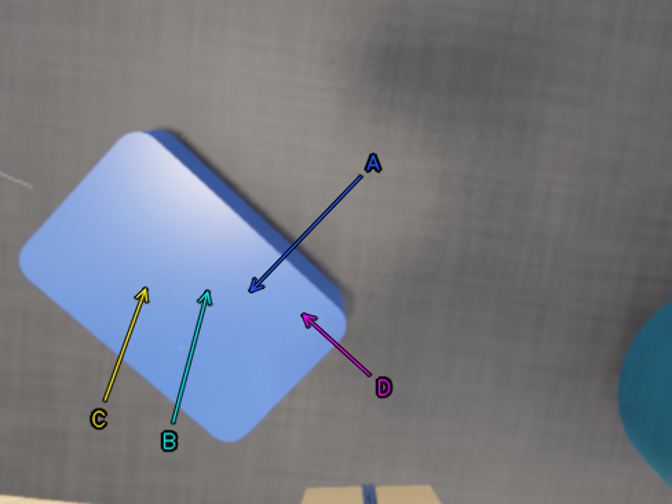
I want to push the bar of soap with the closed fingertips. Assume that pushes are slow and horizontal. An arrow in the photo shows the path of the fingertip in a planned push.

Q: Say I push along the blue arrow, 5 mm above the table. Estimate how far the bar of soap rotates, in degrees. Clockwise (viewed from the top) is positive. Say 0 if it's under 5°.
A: 33
